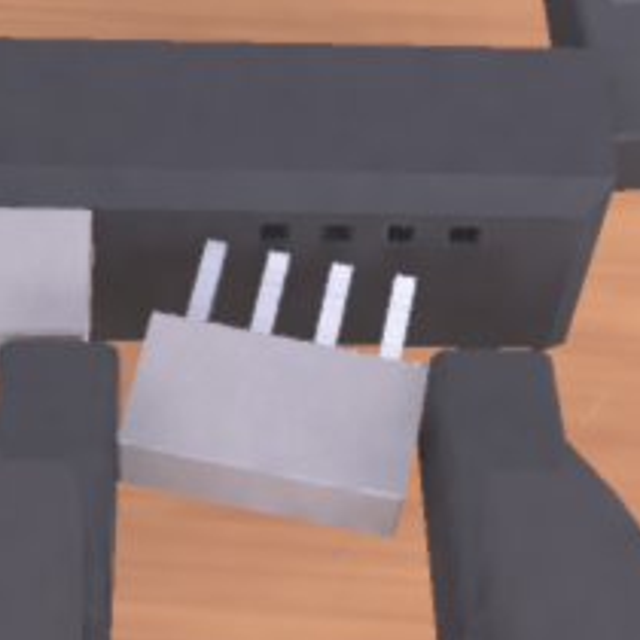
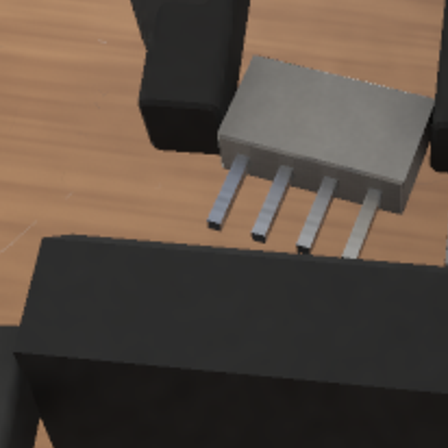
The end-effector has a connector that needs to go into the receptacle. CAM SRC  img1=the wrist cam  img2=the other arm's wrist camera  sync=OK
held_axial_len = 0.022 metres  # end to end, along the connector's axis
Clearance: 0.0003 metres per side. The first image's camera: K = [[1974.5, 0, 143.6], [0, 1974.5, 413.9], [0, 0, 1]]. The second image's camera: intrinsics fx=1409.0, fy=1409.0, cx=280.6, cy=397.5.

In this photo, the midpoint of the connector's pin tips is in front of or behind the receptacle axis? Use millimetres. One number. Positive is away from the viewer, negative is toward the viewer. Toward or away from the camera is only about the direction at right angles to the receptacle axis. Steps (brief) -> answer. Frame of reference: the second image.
The second image: leading end at (280, 244), receptacle at (232, 263)
The first image: leading end at (310, 265), receptacle at (368, 236)
Let g be the gap along the axis, d the offset away from the second image's camera, and s the offset to the right in the second image
s ≈ 4.7 mm
In the second image it looks 2.9 mm out along the axis: 0.84 g - 0.54 d + 0.01 s = 2.9
In the first image it looks 2.0 mm out along the axis: 0.79 g + 0.61 d + 0.02 s = 2.0
Solving: g = 2.9 mm, d = -0.7 mm
Final answer: -0.7
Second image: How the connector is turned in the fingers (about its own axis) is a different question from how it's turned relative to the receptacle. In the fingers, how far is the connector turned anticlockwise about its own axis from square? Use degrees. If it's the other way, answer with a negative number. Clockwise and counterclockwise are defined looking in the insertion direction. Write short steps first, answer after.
Across its leading end, its midline runs from (207, 224) to (355, 264)
Square in the fingers, that would run from (207, 224) to (355, 264)
So it's rolled about 0°
Final answer: 0
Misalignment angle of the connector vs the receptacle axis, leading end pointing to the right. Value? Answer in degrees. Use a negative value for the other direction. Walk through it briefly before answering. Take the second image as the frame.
Leading end at (280, 244)
20 mm back along its center line: (340, 103)
If it were straight, that would be at (304, 98)
The difference has a component of 36.2 px to the right
At about 8.85 px/mm, that's 36.2 / 8.85 = 4.1 mm
Its tail end leans asin(4.1 / 20) = 12° that way, so its leading end points to the left
Final answer: -12
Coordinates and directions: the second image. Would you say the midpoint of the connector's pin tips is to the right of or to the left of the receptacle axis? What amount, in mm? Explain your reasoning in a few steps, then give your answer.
Leading end at (280, 244), receptacle at (232, 263)
Gap along the axis ≈ 3.0 mm
Pushed straight in, it lands at (276, 267)
Its miss has a component of 44.6 px to the right
Scale that way ≈ 9.46 px/mm
Offset = 44.6 / 9.46 = 4.7 mm
Final answer: 4.7 mm right
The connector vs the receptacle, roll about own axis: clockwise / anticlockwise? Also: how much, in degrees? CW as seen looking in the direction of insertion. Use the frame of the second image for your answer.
0°
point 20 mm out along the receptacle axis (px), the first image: (379, 447)
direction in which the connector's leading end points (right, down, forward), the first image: [0.23, -0.81, 0.53]
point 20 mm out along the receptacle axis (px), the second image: (258, 115)
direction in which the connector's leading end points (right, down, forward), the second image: [-0.34, 0.84, -0.43]
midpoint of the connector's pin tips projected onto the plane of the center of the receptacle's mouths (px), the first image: (309, 235)
